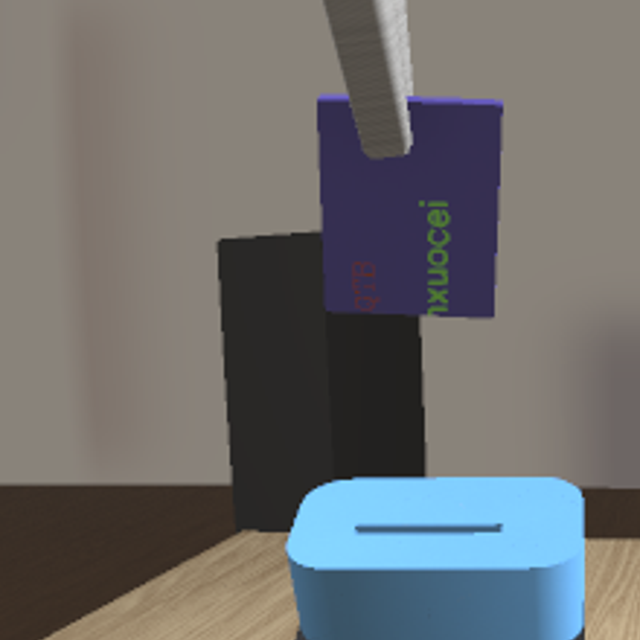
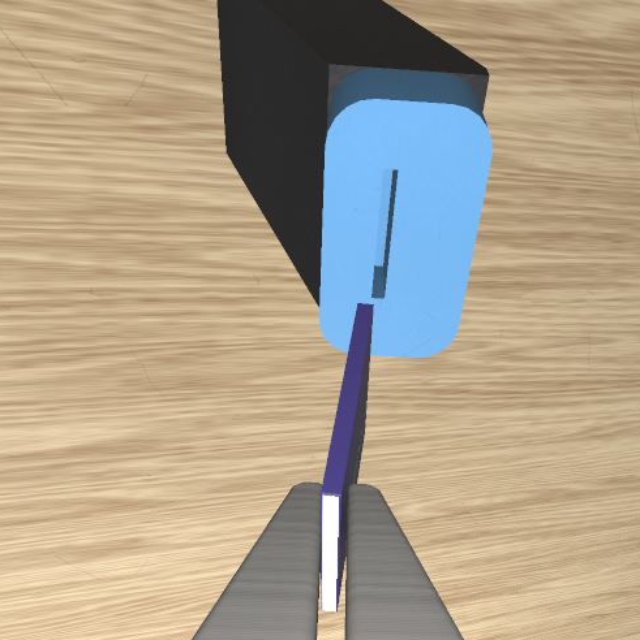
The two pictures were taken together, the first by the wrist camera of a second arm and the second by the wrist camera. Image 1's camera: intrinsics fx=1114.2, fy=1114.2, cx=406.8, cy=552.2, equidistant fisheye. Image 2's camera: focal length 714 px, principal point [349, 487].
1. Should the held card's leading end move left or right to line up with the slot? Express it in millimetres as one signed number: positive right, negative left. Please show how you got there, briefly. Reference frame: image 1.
Leading end at [409, 312], slot at [427, 529]
Gap along the axis ≈ 39.5 mm
Pushed straight in, it lands at [431, 542]
Its miss has a component of 3.0 px right
Scale that way ≈ 6.19 px/mm
Offset = 3.0 / 6.19 = 0.5 mm
Final answer: -0.5
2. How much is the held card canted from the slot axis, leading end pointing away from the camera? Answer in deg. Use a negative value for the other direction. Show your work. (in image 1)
If it were straight, the held card would be seen about 68° from end-on
It's seen about 62° from end-on
Its tail end leans 68 - 62 = 6° closer to the camera, so its leading end points farther from the camera
Final answer: 6
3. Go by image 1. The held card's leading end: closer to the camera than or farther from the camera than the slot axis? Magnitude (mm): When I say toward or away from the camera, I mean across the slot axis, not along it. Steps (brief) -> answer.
Image 1: leading end at [409, 312], slot at [427, 529]
Image 2: leading end at [361, 372], slot at [383, 238]
Let g be the gap along the axis, d the offset away from image 1's camera, and s the offset to the right in image 1
s ≈ 0.5 mm
In image 1 it looks 31.1 mm out along the axis: 0.84 g + 0.54 d = 31.1
In image 2 it looks -4.0 mm across the axis (right is positive): 1.0 d + 0.02 s = -4.0
Solving: g = 39.6 mm, d = -4.0 mm
Final answer: closer, 4.0 mm
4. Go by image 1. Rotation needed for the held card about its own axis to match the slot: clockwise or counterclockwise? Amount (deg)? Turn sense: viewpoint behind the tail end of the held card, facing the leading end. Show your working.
Across its leading end, its midline runs from [326, 308] to [493, 316]
Matched to the slot, that would run from [326, 308] to [493, 317]
So it's rolled about 1° counterclockwise
Final answer: clockwise, 1°
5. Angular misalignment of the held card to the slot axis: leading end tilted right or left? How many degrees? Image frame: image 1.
left, 5°
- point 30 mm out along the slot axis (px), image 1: [411, 361]
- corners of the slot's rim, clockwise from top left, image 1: [355, 525], [502, 524], [501, 532], [352, 534]
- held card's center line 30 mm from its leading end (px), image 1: [409, 112]
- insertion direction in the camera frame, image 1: [0.09, 0.83, 0.56]
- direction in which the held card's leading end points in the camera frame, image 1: [0.00, 0.76, 0.65]
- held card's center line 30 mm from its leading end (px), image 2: [332, 545]
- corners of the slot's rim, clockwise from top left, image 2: [383, 168], [398, 169], [384, 298], [371, 298]
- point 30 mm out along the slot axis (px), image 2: [388, 330]
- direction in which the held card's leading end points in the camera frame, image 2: [0.12, -0.77, 0.63]
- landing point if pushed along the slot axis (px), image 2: [361, 242]
